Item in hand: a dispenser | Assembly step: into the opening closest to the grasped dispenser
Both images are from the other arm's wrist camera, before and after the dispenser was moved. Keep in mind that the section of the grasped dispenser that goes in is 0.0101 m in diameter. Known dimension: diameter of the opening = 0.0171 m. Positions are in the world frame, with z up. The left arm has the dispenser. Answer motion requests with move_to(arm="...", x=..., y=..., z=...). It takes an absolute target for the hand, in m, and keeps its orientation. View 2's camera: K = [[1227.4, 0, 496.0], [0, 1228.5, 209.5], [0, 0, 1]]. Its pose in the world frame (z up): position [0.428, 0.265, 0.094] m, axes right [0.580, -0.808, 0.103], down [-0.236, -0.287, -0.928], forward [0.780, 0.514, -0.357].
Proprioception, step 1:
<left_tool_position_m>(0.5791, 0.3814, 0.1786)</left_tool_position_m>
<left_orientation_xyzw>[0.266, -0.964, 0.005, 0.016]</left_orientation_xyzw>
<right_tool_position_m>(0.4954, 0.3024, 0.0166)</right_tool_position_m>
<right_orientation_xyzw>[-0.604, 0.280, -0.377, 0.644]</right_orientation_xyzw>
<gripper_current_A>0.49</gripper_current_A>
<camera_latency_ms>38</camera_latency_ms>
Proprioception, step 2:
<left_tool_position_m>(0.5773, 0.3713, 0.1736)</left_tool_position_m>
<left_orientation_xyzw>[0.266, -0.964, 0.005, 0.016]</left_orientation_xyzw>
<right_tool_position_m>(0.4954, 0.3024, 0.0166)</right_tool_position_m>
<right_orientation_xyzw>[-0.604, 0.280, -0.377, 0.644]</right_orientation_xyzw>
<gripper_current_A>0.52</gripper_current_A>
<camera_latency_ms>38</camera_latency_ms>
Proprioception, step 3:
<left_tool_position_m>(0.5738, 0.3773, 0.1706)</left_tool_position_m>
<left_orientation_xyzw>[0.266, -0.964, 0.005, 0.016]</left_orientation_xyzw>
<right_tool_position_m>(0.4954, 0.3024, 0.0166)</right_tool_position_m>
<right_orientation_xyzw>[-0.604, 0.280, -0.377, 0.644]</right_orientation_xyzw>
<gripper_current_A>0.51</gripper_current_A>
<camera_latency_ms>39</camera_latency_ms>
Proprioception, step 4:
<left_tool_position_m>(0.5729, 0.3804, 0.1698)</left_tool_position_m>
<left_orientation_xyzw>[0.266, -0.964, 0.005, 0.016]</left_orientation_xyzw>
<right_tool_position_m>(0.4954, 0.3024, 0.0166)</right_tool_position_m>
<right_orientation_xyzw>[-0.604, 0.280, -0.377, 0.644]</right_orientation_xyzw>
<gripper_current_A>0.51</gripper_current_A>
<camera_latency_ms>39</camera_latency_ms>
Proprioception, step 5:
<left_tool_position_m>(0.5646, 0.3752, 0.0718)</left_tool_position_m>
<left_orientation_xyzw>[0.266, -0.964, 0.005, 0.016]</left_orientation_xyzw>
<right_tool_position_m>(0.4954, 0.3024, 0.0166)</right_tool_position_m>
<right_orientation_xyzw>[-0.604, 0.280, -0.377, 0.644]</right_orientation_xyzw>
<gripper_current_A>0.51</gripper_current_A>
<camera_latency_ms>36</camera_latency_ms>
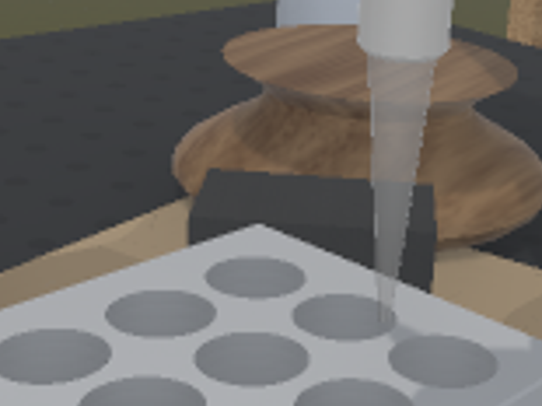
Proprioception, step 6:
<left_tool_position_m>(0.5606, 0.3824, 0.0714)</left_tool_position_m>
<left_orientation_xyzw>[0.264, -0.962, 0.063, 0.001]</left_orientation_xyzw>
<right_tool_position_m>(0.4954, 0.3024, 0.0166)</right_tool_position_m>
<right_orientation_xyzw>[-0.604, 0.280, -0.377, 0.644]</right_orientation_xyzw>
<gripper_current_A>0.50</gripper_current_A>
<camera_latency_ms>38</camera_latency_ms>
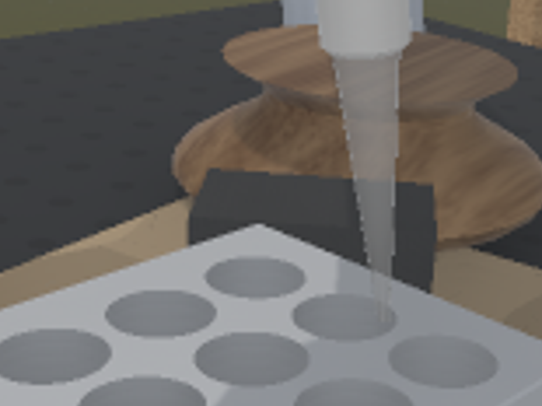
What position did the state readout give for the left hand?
(0.5606, 0.3824, 0.0714)

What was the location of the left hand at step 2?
(0.5773, 0.3713, 0.1736)

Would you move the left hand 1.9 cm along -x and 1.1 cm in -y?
move_to(arm="left", x=0.5416, y=0.3714, z=0.0714)
